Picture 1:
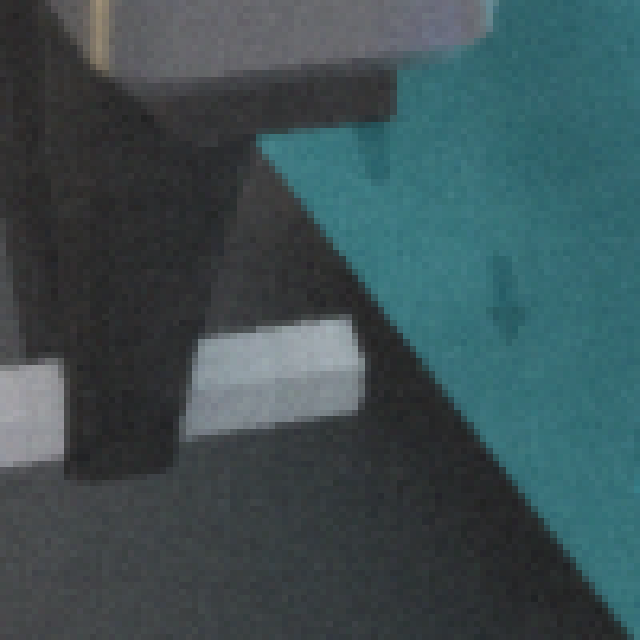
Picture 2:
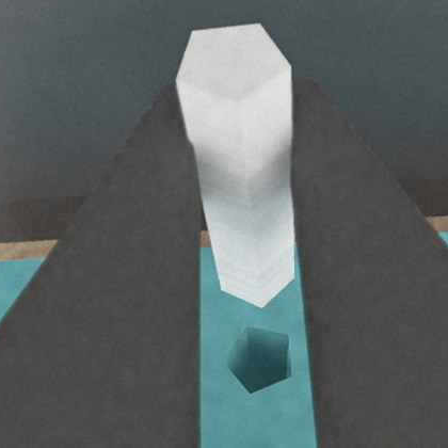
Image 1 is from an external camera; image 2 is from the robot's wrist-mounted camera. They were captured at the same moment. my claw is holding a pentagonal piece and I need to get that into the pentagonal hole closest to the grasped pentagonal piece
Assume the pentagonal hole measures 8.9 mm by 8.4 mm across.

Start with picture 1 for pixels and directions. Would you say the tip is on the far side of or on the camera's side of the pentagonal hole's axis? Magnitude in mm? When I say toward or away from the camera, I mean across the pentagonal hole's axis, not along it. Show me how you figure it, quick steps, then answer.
Picture 1: tip at (347, 363), pentagonal hole at (503, 297)
Picture 2: tip at (256, 273), pentagonal hole at (260, 357)
Let g be the gap along the axis, d the offset away from picture 1's camera, and s the offset downward in picture 1
s ≈ 3.7 mm
In picture 1 it looks 14.2 mm out along the axis: 0.95 g + 0.31 d = 14.2
In picture 2 it looks -0.1 mm across the axis (right is positive): 0.87 d - 0.49 s = -0.1
Solving: g = 14.3 mm, d = 2.0 mm
Answer: 2.0 mm to the far side

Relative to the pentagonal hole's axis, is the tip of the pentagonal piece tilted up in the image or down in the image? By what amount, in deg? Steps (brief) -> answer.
Tip at (347, 363)
30 mm back along its center line: (13, 414)
If it were straight, that would be at (9, 414)
The difference has a component of 0.8 px down in the image
At about 11.87 px/mm, that's 0.8 / 11.87 = 0.1 mm
Its back end leans asin(0.1 / 30) = 0° that way
Answer: 0°

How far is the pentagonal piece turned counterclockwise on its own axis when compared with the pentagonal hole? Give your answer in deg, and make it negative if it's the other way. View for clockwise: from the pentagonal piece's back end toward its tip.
23

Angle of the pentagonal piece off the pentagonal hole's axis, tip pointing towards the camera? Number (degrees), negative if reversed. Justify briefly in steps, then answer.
If it were straight, the pentagonal piece would be seen about 74° from end-on
It's seen about 71° from end-on
Its back end leans 74 - 71 = 3° towards the camera, so its tip points away from the camera
Answer: -3
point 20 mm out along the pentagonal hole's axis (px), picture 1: (284, 329)
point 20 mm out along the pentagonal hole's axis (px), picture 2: (257, 282)
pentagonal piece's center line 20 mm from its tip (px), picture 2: (244, 167)
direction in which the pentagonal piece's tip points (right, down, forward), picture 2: [-0.03, 0.59, 0.81]
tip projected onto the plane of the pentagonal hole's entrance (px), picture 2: (258, 326)
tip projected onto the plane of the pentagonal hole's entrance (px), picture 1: (502, 340)
